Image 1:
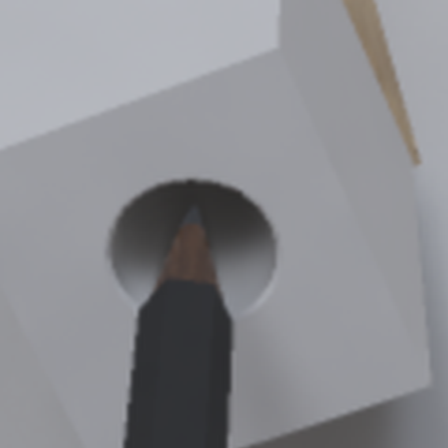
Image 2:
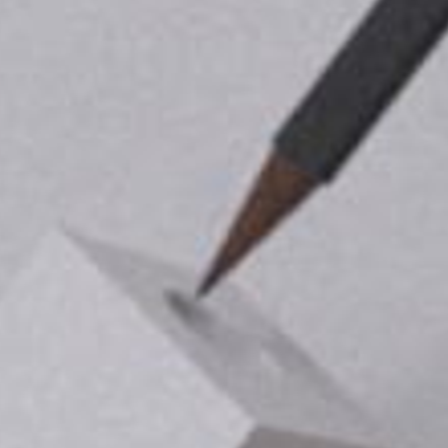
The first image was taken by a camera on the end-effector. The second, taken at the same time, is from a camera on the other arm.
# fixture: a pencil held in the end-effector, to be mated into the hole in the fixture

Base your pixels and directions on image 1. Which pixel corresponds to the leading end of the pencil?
[193, 210]
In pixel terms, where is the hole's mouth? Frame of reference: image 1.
[193, 255]
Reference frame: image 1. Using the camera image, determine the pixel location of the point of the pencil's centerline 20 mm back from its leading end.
[183, 341]
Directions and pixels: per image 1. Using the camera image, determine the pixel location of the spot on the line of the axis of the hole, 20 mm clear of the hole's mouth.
[184, 387]
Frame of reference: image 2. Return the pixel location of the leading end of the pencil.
[196, 298]
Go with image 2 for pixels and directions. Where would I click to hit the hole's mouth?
[224, 335]
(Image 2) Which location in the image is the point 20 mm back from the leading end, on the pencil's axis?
[321, 134]
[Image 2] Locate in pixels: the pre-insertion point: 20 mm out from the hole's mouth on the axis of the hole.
[346, 175]
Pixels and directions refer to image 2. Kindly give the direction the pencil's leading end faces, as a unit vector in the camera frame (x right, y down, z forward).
[-0.60, 0.78, 0.18]
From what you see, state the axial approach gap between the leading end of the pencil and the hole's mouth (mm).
2.0
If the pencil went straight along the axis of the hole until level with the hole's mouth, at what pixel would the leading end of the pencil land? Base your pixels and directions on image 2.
[184, 314]
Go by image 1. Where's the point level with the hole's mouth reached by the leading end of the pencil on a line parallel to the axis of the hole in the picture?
[194, 198]
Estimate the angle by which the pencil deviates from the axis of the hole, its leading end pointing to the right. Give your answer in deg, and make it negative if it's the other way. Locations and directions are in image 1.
0
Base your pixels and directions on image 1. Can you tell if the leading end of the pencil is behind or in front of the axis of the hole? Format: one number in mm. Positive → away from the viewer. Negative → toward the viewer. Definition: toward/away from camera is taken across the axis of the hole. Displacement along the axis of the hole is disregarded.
-5.4
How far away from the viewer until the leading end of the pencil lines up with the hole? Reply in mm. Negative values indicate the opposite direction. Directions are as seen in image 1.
5.4
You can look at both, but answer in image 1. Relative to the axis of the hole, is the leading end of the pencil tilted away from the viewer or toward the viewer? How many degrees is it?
0°
